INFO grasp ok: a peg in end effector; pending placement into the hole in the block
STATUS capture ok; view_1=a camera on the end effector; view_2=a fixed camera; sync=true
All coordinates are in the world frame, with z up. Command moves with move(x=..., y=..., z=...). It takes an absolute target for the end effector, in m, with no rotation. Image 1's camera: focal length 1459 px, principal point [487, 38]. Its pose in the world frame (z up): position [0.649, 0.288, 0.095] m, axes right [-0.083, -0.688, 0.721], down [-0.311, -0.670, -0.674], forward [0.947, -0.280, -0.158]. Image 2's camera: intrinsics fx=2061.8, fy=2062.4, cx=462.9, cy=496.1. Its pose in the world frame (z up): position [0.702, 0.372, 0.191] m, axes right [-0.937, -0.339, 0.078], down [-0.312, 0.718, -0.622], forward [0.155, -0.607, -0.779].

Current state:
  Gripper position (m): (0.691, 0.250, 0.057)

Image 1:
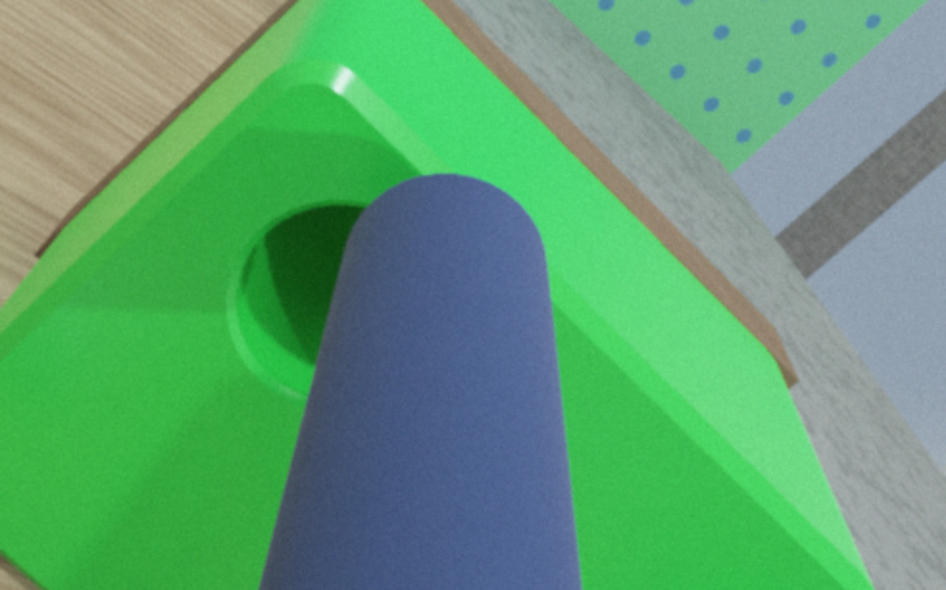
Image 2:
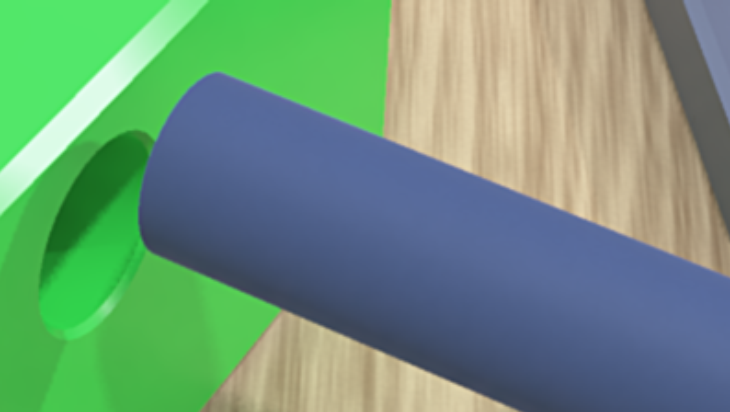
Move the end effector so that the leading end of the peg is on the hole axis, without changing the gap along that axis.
move(x=0.691, y=0.251, z=0.044)
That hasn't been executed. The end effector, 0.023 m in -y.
move(x=0.691, y=0.227, z=0.057)
